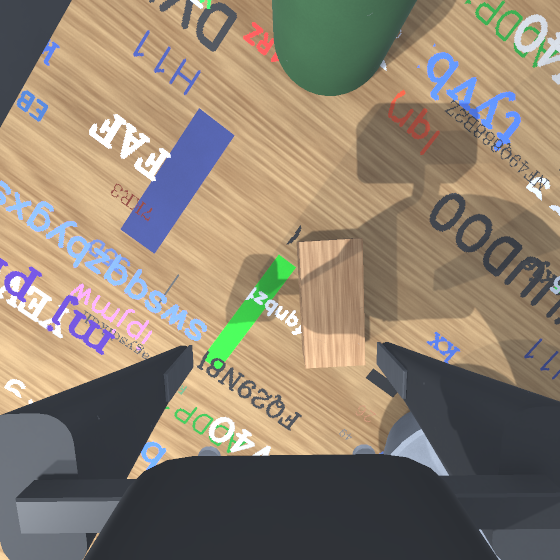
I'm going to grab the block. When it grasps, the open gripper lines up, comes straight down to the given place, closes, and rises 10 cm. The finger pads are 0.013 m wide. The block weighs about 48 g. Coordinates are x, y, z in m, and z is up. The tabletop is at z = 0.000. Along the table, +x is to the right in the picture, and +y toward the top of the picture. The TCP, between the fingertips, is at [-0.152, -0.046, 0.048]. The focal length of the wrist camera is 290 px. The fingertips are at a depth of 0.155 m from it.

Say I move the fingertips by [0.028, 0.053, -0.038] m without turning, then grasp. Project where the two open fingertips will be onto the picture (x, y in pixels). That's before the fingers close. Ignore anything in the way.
[250, 252] and [404, 249]

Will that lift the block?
Yes.

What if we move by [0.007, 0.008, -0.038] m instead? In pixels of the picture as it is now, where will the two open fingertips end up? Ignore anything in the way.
[220, 321] and [368, 319]

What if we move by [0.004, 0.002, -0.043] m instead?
[218, 327] and [363, 325]
